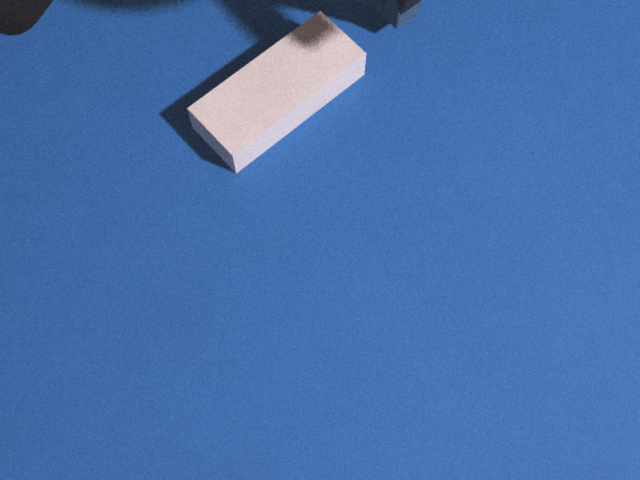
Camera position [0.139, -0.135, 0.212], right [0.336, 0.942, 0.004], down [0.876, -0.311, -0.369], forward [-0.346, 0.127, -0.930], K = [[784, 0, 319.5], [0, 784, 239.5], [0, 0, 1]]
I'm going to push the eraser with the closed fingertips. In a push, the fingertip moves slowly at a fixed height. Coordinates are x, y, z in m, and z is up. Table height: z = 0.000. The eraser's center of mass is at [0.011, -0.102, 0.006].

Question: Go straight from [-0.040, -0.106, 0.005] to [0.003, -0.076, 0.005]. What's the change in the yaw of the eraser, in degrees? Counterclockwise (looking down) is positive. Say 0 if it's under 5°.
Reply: -32
